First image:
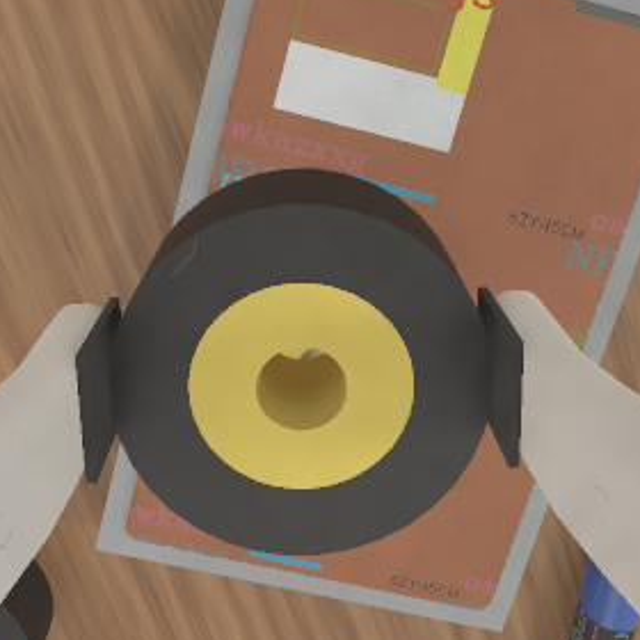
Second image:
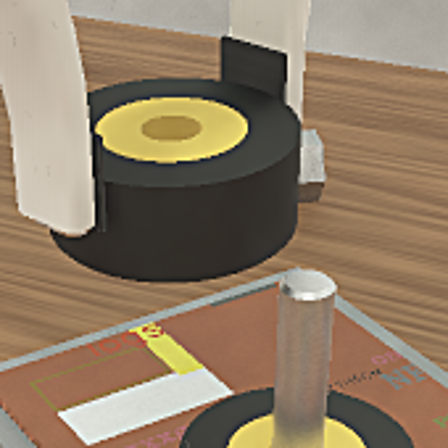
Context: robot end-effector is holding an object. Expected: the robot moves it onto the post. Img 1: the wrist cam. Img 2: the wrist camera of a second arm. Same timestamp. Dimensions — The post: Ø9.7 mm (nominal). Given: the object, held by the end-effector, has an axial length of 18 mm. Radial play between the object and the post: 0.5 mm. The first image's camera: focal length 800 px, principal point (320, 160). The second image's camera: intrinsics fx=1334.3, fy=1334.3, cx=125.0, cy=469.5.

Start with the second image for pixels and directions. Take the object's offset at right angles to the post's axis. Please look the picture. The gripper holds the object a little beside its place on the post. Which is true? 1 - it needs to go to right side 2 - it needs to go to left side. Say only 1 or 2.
1
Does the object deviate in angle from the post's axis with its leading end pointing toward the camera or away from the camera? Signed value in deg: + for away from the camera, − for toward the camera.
0.7
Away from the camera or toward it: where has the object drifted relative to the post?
Away from it
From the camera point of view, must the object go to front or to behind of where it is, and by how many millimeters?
To front, 15 mm
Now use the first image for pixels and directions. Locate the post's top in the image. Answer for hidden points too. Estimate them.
(332, 487)
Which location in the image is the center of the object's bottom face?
(302, 323)
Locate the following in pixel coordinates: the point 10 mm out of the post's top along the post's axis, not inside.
(336, 531)
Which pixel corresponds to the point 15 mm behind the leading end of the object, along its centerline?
(301, 376)
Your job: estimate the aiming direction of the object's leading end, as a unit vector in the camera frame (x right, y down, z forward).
[-0.02, -0.22, 0.98]
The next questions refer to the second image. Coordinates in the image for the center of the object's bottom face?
(172, 222)
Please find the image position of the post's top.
(307, 281)
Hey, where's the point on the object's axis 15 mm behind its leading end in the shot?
(171, 145)
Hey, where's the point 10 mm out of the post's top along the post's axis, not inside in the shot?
(310, 228)
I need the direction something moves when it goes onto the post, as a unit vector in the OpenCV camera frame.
[0.03, 0.79, 0.61]
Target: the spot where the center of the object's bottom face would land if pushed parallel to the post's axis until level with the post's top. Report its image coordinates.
(173, 238)
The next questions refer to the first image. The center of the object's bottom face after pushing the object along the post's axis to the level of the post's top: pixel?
(301, 314)
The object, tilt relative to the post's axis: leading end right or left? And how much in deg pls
right, 0.8°
